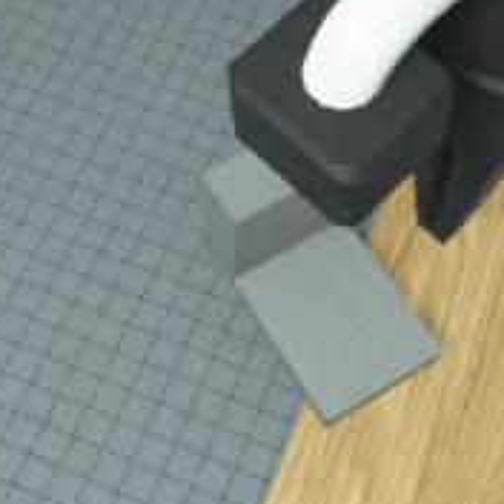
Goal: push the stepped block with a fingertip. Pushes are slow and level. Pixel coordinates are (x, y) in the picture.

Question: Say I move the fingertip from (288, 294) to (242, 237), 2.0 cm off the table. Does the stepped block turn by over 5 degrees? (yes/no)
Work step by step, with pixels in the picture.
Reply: In the picture, it goes mostly up.
The center of mass is at (295, 240).
The push's line passes left of the center of mass.
Pushing up, left of the center of mass, turns it clockwise.
Answer: yes
